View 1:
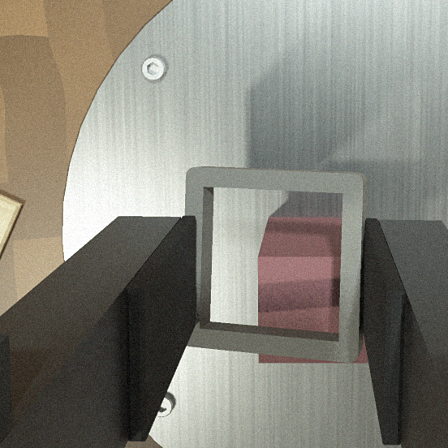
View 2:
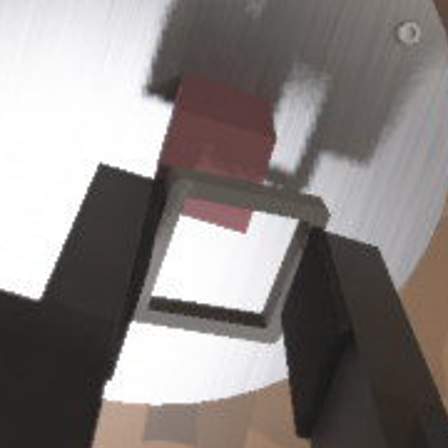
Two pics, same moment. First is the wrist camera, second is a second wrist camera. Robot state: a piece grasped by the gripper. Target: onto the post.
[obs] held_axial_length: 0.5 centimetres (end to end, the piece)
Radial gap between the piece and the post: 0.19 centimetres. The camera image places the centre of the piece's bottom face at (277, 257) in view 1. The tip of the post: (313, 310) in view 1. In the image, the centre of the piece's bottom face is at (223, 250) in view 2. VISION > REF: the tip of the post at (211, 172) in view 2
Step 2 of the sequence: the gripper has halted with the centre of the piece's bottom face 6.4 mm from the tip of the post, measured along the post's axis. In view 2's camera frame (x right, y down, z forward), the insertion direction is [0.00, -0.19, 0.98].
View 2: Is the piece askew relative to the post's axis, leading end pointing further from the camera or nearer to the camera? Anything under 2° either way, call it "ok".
Nearer
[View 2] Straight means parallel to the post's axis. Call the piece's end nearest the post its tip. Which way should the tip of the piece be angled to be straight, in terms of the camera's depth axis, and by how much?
Away from the camera, 10.4°
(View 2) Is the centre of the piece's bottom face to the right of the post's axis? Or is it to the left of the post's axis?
Right
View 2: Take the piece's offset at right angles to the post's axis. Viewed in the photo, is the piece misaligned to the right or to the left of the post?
Right
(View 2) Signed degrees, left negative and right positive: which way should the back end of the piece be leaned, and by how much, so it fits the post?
-10.9°
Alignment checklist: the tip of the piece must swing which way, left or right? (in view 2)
right
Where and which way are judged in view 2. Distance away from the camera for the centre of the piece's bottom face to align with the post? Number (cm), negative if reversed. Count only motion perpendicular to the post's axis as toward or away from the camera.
-1.26
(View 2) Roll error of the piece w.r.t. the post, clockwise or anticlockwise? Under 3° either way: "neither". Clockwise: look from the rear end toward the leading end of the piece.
neither
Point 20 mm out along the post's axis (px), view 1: (313, 358)
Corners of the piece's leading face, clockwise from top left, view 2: (171, 164), (325, 196), (270, 328), (122, 304)
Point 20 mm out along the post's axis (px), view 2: (209, 211)
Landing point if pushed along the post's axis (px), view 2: (223, 236)
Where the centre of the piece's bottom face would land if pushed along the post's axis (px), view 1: (279, 247)
